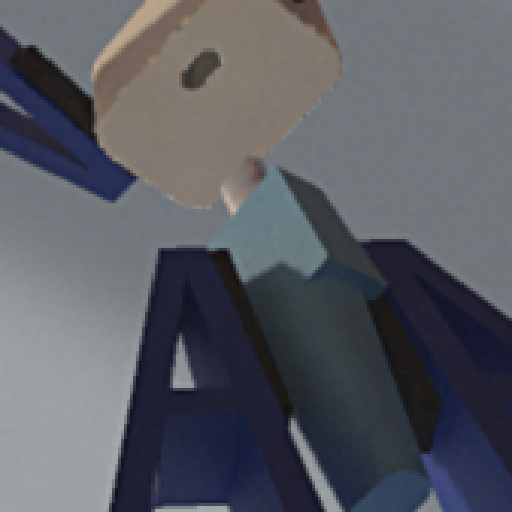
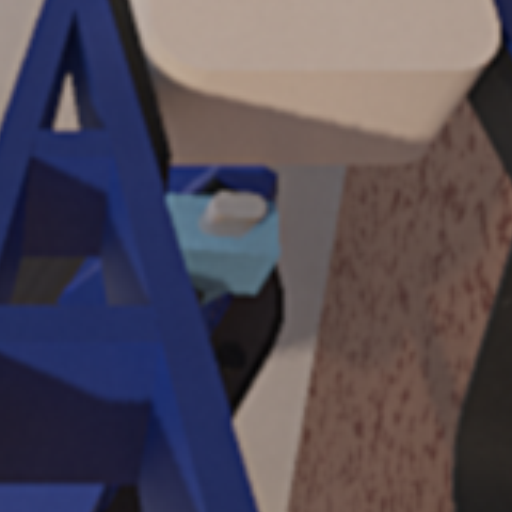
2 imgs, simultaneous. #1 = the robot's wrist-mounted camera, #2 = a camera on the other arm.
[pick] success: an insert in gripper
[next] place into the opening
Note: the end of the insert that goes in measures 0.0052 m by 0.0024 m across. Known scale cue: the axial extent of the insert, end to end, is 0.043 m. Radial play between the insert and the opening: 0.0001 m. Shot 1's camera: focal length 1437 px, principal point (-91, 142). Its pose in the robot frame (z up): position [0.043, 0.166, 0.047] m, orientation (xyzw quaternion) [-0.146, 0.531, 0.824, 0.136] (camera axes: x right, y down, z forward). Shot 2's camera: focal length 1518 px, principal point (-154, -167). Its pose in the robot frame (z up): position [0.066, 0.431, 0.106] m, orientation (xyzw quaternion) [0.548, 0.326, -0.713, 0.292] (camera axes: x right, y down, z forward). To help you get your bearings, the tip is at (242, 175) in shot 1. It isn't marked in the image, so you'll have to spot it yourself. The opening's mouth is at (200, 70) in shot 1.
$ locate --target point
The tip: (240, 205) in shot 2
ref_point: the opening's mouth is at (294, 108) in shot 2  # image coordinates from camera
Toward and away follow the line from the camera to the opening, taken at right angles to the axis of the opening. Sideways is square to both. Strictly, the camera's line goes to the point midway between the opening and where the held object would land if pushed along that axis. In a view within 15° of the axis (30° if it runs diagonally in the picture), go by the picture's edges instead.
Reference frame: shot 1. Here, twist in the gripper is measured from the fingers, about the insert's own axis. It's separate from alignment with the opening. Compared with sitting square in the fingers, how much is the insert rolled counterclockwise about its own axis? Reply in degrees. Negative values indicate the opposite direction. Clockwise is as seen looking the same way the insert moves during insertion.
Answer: -31
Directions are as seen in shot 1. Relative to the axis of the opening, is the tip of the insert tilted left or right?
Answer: left
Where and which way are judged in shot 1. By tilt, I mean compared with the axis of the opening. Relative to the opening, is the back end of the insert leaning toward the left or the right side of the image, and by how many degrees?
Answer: Toward the right side, 6 degrees
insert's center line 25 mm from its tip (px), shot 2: (192, 264)
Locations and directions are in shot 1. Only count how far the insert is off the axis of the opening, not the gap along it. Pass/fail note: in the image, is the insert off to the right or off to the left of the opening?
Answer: Off to the right
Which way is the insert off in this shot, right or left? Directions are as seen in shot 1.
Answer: It's off to the right.
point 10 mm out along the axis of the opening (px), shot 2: (267, 161)
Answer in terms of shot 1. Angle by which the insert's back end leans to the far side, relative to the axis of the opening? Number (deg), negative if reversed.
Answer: 6
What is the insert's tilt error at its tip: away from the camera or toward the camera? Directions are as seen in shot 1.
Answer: The tip is off by 6° toward the camera.
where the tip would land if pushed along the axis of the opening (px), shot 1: (217, 74)
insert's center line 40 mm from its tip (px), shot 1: (377, 475)
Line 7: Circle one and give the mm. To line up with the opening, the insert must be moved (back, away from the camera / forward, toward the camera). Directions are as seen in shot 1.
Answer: Forward, toward the camera, 1 mm
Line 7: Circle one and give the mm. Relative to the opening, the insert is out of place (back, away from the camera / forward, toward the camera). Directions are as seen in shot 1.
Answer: Back, away from the camera, 1 mm
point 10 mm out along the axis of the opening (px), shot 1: (209, 108)
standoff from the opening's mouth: 2.4 cm
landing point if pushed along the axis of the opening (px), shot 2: (298, 88)
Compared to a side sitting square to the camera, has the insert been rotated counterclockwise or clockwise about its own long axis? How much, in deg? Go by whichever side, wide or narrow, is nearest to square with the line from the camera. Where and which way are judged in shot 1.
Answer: counterclockwise, 33°
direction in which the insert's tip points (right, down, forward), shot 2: [-0.02, -0.48, -0.88]
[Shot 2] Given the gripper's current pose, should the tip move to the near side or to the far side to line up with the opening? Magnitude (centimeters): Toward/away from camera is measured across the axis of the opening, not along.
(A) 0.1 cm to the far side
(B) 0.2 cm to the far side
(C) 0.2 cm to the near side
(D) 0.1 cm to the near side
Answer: C
